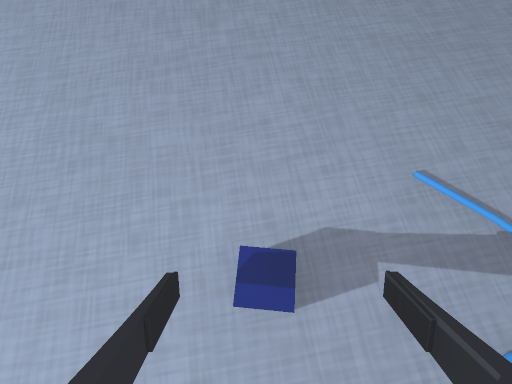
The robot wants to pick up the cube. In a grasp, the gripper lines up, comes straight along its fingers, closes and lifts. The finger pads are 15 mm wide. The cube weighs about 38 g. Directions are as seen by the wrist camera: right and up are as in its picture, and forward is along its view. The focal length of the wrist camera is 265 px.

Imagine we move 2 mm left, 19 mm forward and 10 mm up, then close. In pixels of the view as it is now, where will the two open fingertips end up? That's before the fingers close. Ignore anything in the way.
(185, 256) and (365, 255)

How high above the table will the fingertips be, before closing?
41 mm

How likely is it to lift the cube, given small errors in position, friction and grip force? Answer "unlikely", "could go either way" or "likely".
unlikely

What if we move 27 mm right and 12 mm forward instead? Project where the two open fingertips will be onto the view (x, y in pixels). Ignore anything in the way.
(232, 276) and (421, 276)

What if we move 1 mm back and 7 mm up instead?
(178, 271) and (384, 270)

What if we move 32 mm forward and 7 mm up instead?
(193, 256) and (359, 255)

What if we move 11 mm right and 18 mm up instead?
(201, 249) and (406, 248)
